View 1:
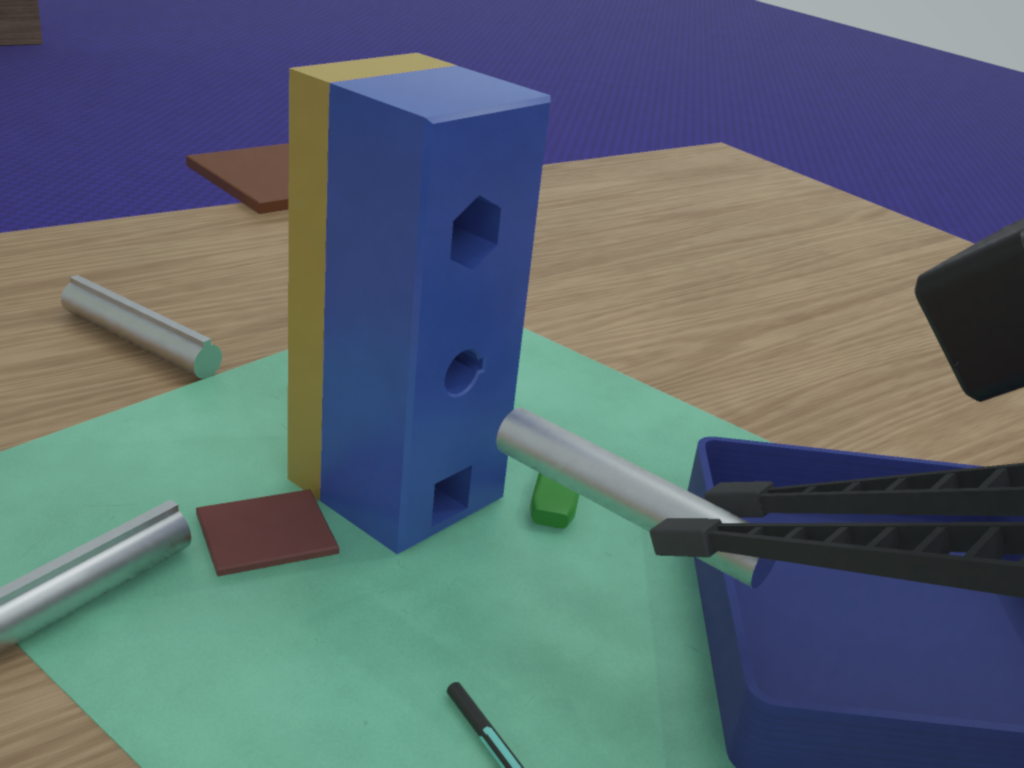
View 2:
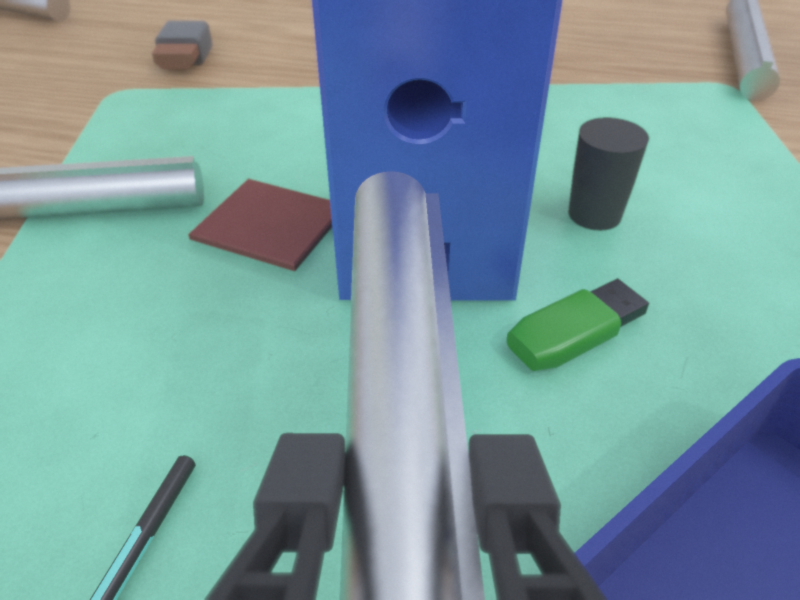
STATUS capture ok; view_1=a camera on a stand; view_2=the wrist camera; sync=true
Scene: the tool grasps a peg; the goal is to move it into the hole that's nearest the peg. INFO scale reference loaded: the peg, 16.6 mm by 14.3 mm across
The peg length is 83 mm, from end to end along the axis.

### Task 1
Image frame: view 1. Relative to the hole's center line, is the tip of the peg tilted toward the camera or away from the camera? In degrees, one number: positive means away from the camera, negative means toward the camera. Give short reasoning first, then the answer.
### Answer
Tip at [512, 430]
50 mm back along its center line: [656, 505]
If it were straight, that would be at [652, 507]
The difference has a component of 2.2 px away from the camera
At about 1.55 px/mm, that's 2.2 / 1.55 = 1.4 mm
Its back end leans asin(1.4 / 50) = 2° that way, so its tip points toward the camera
=> -2
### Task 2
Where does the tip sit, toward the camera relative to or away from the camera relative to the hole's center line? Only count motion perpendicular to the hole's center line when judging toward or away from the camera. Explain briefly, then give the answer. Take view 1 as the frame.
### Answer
View 1: tip at [512, 430], hole at [463, 373]
View 2: tip at [390, 202], hole at [419, 112]
Let g be the gap along the axis, d the offset away from view 1's camera, and s the offset downward in view 1
s ≈ 7.8 mm
In view 1 it looks 20.4 mm out along the axis: 0.81 g + 0.59 d - 0.01 s = 20.4
In view 2 it looks -6.1 mm across the axis (right is positive): 0.78 d - 0.62 s = -6.1
Solving: g = 26.5 mm, d = -1.6 mm
=> toward
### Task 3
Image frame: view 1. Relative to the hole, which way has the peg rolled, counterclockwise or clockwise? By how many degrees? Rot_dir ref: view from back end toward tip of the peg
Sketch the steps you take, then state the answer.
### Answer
Across its tip, its midline runs from [510, 450] to [515, 409]
Matched to the hole, that would run from [510, 450] to [515, 409]
So it's rolled about 0°
=> 0 degrees
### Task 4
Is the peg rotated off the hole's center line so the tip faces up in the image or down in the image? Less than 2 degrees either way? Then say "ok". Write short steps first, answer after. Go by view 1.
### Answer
Tip at [512, 430]
50 mm back along its center line: [656, 505]
If it were straight, that would be at [652, 507]
The difference has a component of 3.9 px up in the image
At about 3.77 px/mm, that's 3.9 / 3.77 = 1.0 mm
Its back end leans asin(1.0 / 50) = 1° that way, so its tip points down in the image
=> ok
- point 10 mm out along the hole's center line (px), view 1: [486, 385]
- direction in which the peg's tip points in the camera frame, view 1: [-0.76, -0.38, 0.53]
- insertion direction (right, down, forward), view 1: [-0.74, -0.39, 0.55]
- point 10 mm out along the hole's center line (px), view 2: [420, 135]
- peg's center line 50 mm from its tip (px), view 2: [396, 402]
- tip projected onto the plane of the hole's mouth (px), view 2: [393, 133]
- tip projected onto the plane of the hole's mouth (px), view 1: [448, 394]
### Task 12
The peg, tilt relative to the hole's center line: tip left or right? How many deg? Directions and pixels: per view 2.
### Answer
left, 2 degrees
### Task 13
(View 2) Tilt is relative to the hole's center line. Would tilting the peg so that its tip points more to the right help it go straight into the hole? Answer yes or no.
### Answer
yes
